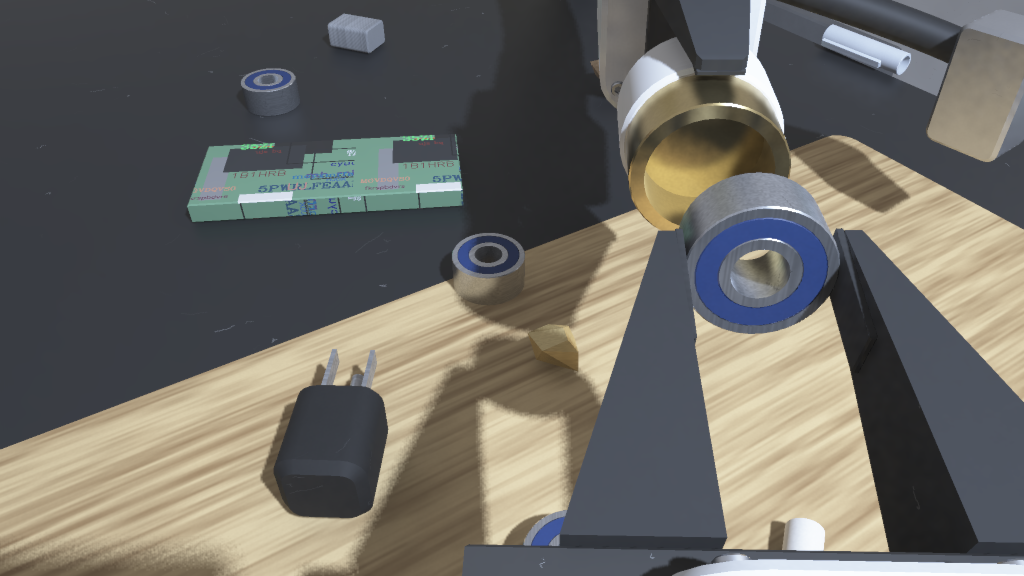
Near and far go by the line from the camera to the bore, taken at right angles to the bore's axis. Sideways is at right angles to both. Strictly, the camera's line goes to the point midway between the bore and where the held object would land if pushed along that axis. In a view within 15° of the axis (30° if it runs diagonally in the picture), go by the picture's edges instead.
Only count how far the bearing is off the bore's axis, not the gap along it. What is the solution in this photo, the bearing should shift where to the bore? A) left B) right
A
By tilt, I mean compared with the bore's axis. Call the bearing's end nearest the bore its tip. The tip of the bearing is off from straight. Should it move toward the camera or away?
toward
